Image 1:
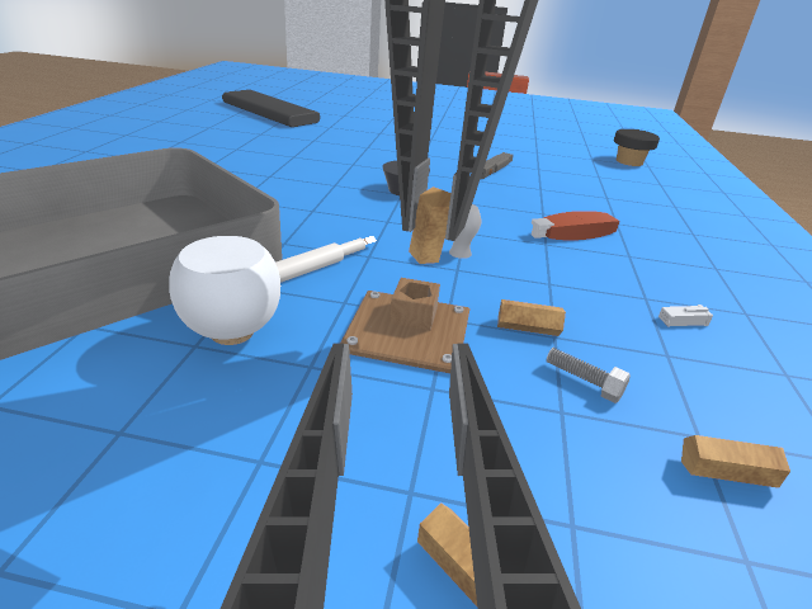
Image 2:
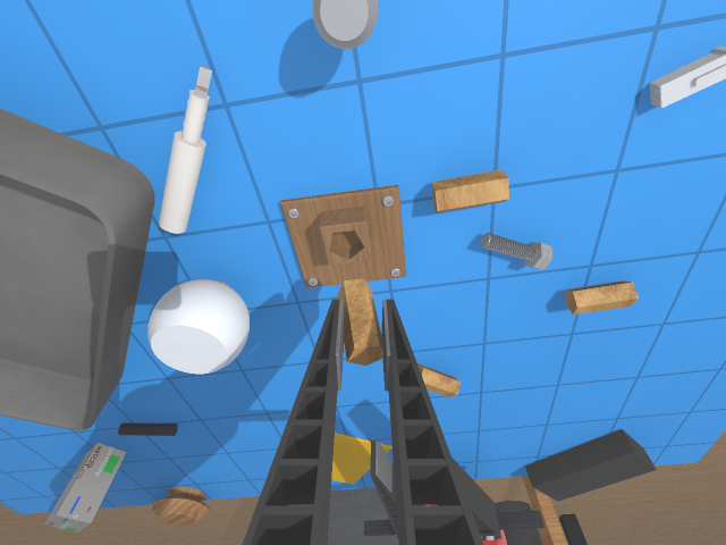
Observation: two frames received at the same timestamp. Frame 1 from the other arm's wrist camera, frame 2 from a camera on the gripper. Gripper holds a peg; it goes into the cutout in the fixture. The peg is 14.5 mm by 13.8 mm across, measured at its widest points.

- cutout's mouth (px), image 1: [416, 290]
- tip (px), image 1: [425, 254]
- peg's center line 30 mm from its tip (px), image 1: [438, 199]
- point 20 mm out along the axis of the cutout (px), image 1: [420, 254]
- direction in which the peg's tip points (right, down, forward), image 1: [-0.14, 0.68, 0.72]
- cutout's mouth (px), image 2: [346, 244]
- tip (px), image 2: [354, 289]
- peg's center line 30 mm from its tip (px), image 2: [366, 353]
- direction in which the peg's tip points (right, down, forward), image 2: [-0.16, -0.75, 0.65]
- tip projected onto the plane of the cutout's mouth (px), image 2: [355, 255]
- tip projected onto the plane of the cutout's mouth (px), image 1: [420, 298]

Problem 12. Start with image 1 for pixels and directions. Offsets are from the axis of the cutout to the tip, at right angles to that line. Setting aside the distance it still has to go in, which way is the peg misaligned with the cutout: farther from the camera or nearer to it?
Nearer

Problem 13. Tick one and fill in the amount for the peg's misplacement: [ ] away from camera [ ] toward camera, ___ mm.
Toward camera, 7 mm

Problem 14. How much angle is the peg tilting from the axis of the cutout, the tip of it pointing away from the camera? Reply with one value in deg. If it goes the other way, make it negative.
+13

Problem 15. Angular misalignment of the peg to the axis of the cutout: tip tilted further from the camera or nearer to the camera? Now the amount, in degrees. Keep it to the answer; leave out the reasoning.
further, 13 degrees

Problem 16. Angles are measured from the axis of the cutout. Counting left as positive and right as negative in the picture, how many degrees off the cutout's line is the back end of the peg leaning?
-5°

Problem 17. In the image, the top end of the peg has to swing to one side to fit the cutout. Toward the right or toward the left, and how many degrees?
Toward the left, 5°

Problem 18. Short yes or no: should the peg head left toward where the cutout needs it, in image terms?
Yes

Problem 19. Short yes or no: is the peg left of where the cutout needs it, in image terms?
No

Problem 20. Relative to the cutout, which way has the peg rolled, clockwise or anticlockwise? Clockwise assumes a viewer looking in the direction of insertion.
clockwise

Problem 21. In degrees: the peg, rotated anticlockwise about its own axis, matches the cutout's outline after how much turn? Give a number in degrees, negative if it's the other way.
+8
